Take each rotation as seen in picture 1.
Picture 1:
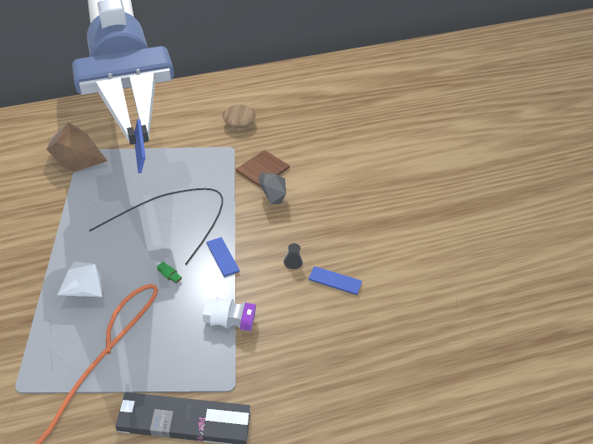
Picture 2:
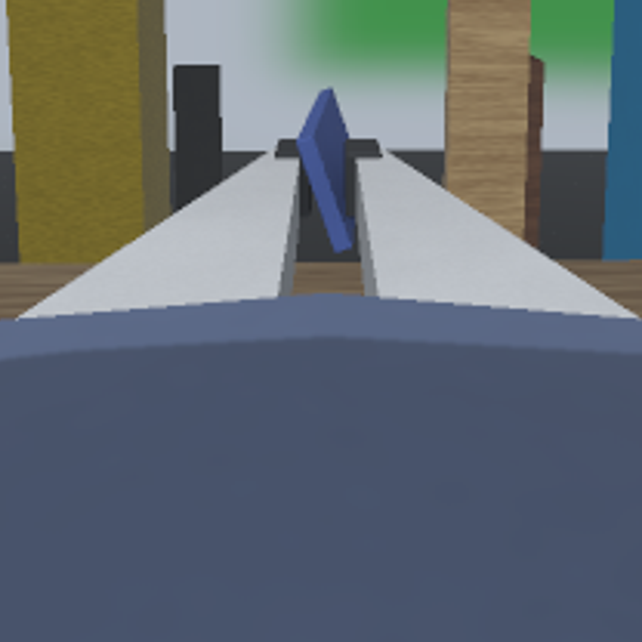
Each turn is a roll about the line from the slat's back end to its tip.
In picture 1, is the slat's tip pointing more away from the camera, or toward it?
Toward

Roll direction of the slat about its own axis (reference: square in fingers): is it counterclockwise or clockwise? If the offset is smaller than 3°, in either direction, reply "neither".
Clockwise
